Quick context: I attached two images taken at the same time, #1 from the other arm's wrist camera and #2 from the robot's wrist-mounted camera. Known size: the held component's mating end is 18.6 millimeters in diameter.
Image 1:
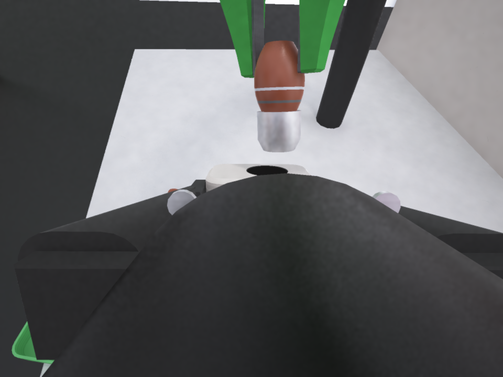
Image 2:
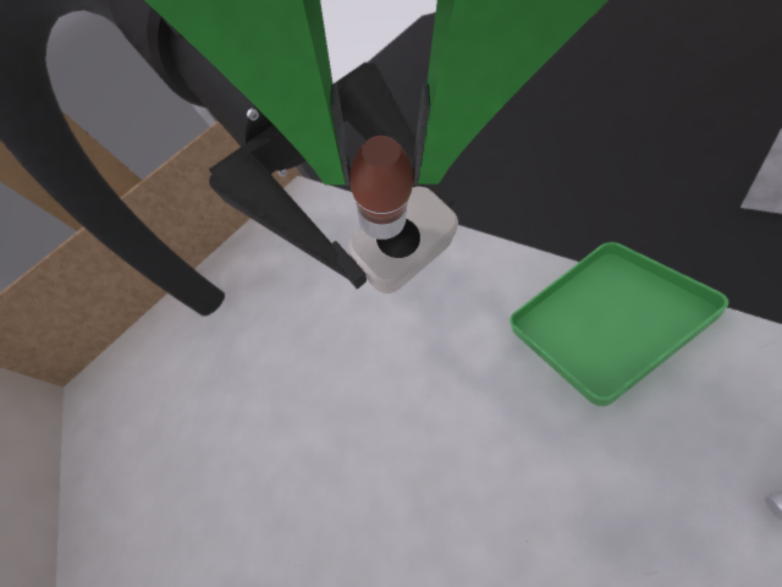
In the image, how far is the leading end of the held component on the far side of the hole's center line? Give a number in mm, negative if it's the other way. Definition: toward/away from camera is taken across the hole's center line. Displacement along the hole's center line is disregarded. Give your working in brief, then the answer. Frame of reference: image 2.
Image 2: leading end at (382, 223), hole at (398, 237)
Image 1: leading end at (278, 149), hole at (267, 170)
Let g be the gap along the axis, d the offset away from image 2's camera, and s the offset to the right in image 2
s ≈ -6.6 mm
In image 2 it looks 5.3 mm out along the axis: 0.43 g + 0.9 d + 0.05 s = 5.3
In image 1 it looks 9.5 mm out along the axis: 0.97 g - 0.21 d + 0.15 s = 9.5
Solving: g = 11.0 mm, d = 1.0 mm
Final answer: 1.0

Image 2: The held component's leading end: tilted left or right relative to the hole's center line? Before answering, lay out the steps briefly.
Leading end at (382, 223)
30 mm back along its center line: (381, 177)
If it were straight, that would be at (378, 179)
The difference has a component of 2.9 px right
At about 3.12 px/mm, that's 2.9 / 3.12 = 0.9 mm
Its rear end leans asin(0.9 / 30) = 2° that way, so its leading end points left
Final answer: Left

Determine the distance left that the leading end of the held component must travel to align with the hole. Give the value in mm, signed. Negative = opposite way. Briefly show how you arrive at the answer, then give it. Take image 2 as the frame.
Leading end at (382, 223), hole at (398, 237)
Gap along the axis ≈ 11.1 mm
Pushed straight in, it lands at (383, 235)
Its miss has a component of 15.0 px left
Scale that way ≈ 2.25 px/mm
Offset = 15.0 / 2.25 = 6.7 mm
Final answer: -6.7
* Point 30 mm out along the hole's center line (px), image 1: (269, 104)
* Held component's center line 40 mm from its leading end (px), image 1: (279, 48)
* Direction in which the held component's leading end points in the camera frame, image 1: [0.03, 0.94, 0.33]
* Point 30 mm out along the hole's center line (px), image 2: (399, 200)
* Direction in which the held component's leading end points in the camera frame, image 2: [-0.02, 0.29, 0.96]
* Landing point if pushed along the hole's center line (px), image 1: (277, 173)

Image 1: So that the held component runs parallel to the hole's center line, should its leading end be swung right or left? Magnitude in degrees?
Left, 2°

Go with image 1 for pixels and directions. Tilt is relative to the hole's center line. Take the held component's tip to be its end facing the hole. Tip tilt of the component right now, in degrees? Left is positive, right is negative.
-2°

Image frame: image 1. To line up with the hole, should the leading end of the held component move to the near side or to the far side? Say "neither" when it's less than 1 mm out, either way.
Far side

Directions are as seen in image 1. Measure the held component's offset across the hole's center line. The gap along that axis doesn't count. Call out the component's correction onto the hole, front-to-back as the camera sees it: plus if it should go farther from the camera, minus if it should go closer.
+4.6 mm
